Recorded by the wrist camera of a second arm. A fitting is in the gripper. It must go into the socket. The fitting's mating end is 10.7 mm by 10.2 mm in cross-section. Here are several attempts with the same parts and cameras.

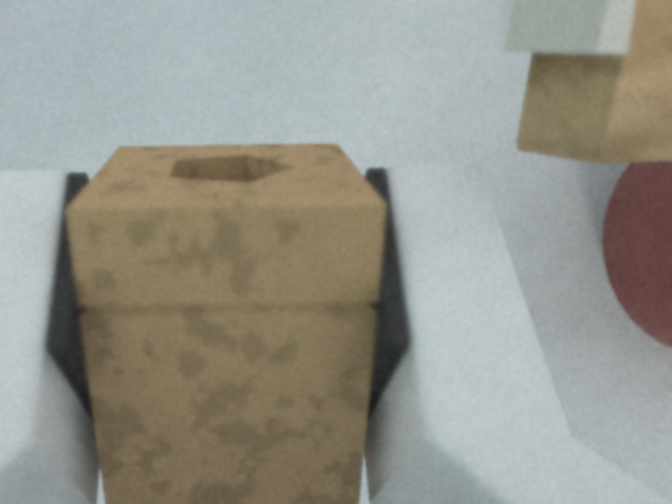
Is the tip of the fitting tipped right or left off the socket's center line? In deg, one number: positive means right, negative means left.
-1

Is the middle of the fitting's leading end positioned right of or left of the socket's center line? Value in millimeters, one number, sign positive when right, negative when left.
28.3

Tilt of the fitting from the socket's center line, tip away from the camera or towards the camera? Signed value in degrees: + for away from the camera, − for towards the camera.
-2

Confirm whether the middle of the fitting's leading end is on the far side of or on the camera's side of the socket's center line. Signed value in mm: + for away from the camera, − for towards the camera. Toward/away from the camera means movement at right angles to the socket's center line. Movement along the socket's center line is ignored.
0.0
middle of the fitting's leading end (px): (592, 152)
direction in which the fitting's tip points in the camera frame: [0.00, 0.91, 0.41]
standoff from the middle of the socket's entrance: 2.2 mm

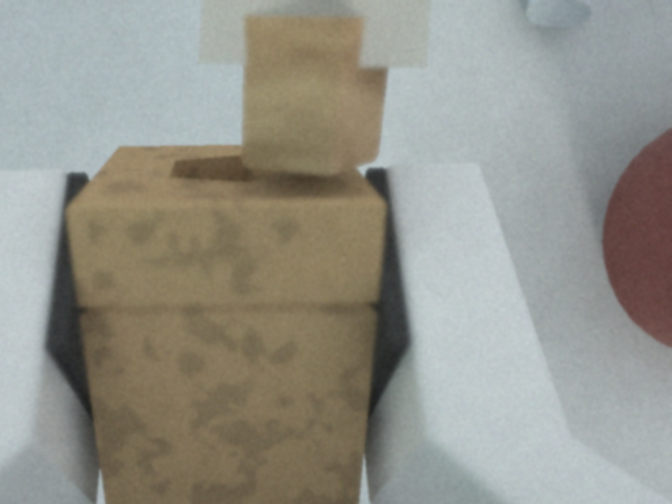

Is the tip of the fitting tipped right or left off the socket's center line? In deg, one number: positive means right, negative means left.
-2

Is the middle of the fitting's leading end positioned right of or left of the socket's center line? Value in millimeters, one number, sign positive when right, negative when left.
6.2

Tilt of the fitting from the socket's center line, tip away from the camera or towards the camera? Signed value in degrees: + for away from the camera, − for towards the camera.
0

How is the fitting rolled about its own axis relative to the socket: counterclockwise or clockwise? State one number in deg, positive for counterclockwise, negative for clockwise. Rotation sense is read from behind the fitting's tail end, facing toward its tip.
-4

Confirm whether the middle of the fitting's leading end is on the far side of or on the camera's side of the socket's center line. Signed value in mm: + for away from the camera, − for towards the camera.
-5.6
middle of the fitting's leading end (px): (303, 159)
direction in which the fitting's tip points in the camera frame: [-0.01, 0.90, 0.44]
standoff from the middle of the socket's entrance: 1.8 mm

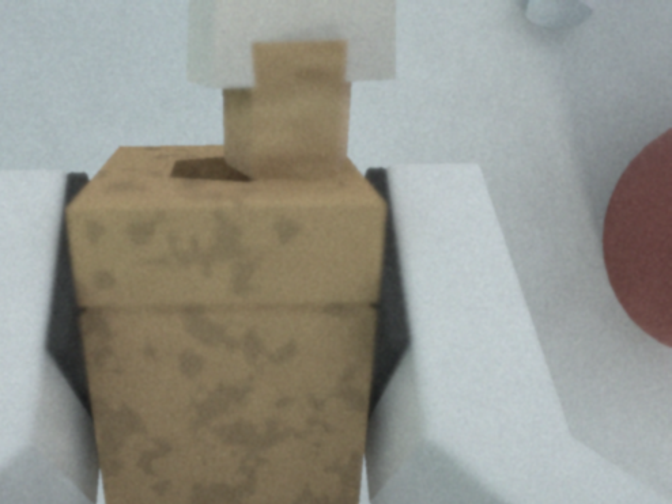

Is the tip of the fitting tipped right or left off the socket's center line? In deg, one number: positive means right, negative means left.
0

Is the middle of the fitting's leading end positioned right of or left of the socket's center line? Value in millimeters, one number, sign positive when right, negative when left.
5.2

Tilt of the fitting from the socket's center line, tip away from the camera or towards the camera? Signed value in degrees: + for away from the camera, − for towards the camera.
0

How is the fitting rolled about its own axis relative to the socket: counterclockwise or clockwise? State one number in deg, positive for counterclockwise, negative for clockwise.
20

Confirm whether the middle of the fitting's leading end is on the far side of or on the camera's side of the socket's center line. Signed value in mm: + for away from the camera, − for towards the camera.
-0.5
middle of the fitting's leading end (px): (287, 166)
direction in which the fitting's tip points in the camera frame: [0.01, 0.90, 0.44]
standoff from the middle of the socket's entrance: 0.2 mm

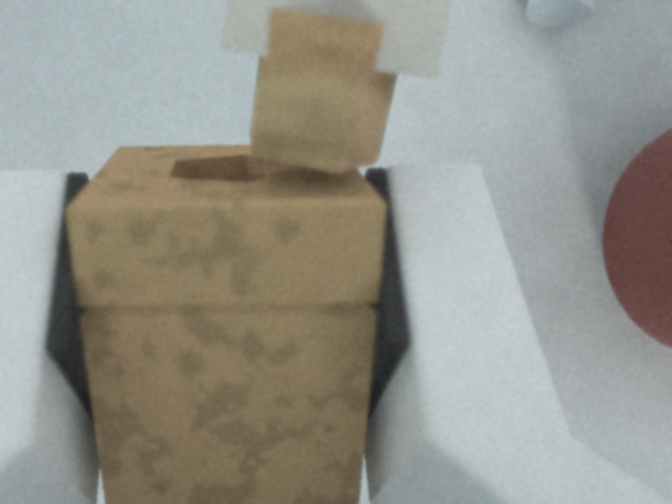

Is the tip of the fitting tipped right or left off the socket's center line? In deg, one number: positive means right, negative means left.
-8

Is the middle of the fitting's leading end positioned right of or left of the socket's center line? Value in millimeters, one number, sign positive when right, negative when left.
6.6

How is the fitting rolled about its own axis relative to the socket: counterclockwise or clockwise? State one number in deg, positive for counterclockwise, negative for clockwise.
0

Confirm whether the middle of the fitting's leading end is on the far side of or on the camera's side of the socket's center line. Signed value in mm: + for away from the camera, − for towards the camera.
-4.3
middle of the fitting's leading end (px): (307, 155)
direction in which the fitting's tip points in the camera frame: [-0.12, 0.89, 0.44]
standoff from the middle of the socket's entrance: 1.8 mm

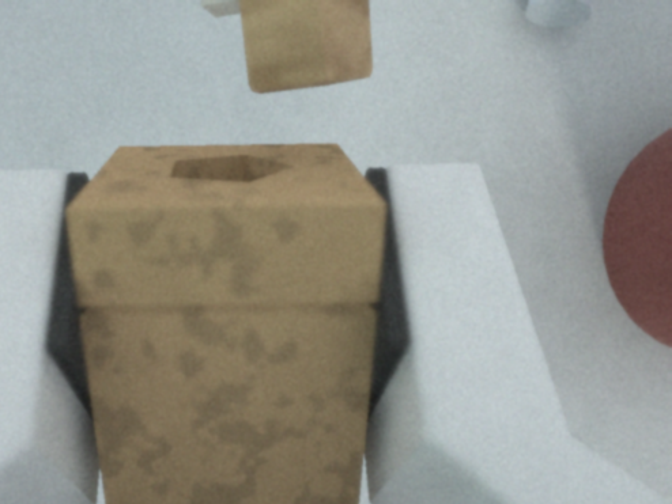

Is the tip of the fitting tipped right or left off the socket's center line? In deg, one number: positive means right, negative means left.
7

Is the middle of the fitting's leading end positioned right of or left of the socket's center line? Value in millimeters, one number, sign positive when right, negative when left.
6.8

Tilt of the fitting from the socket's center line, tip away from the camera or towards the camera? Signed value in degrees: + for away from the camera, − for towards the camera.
-8

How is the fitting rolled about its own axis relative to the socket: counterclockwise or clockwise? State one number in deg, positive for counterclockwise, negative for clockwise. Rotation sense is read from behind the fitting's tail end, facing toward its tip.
-8

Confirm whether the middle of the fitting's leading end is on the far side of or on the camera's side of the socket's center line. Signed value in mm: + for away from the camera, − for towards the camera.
3.3
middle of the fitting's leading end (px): (306, 86)
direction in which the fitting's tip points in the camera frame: [0.12, 0.95, 0.30]
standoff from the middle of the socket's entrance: 6.2 mm

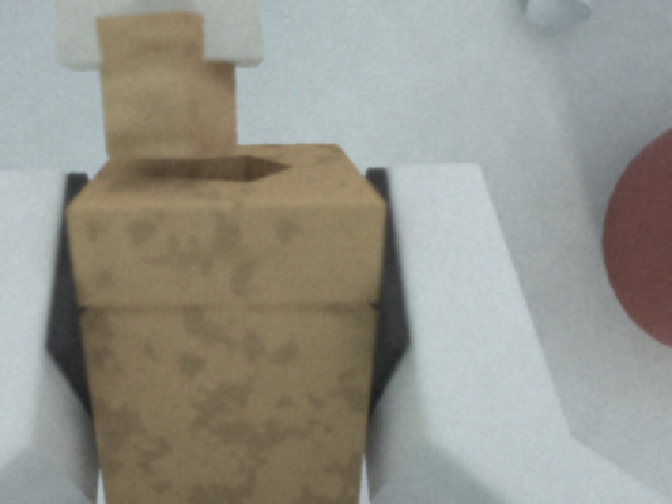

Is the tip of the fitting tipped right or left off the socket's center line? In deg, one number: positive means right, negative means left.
0

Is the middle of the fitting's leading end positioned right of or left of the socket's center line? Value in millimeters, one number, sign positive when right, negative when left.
-4.9

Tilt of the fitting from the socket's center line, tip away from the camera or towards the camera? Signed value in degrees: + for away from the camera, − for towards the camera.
-9

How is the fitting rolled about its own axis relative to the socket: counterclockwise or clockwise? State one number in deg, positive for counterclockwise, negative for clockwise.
3

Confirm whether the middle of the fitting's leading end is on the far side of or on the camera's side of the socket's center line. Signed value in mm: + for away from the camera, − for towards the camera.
-2.0
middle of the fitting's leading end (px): (168, 155)
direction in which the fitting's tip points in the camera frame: [0.03, 0.96, 0.29]
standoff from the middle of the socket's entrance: 1.5 mm

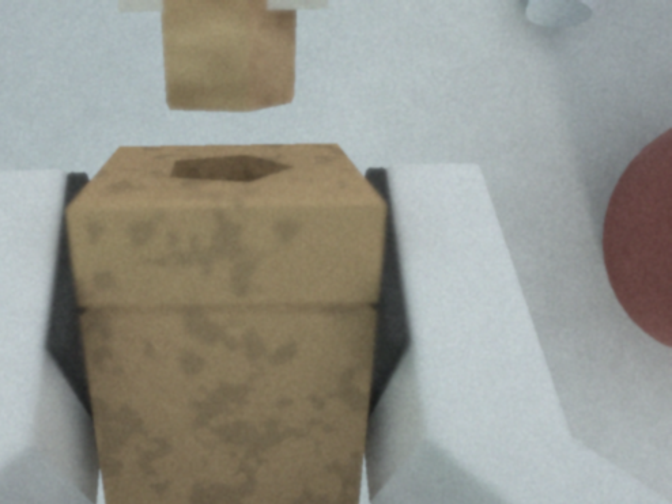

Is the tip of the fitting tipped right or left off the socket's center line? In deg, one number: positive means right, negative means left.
0

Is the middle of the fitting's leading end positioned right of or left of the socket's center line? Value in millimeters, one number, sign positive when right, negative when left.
0.0

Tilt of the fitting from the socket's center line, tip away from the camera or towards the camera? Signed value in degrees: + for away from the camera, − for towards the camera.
0

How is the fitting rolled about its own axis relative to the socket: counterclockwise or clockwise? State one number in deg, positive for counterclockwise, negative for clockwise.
0

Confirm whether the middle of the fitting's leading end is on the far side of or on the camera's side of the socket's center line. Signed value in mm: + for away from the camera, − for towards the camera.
0.0
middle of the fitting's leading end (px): (225, 103)
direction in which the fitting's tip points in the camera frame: [0.01, 0.90, 0.44]
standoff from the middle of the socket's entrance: 5.2 mm

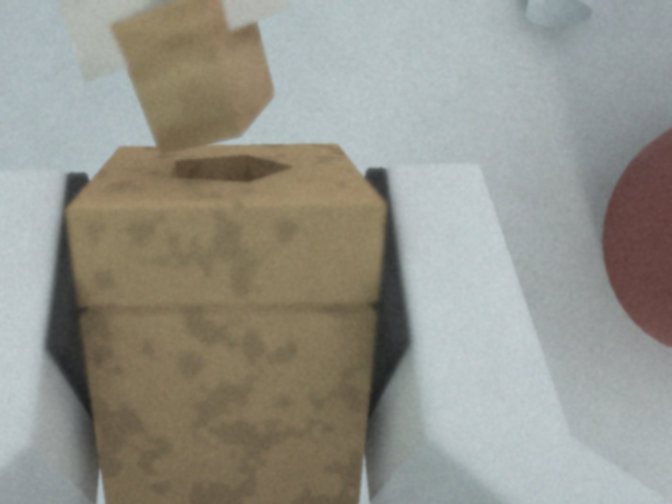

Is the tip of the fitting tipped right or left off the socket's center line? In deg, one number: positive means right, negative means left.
16

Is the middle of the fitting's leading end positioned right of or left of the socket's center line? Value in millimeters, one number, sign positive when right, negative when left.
-1.3

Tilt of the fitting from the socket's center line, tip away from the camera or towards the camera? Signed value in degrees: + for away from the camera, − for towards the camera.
14

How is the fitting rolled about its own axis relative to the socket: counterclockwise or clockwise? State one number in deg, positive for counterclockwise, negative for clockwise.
8

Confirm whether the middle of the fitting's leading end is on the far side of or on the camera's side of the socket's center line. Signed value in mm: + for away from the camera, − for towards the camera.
-1.5
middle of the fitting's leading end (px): (210, 120)
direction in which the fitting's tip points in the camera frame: [0.28, 0.73, 0.62]
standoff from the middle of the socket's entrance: 4.1 mm
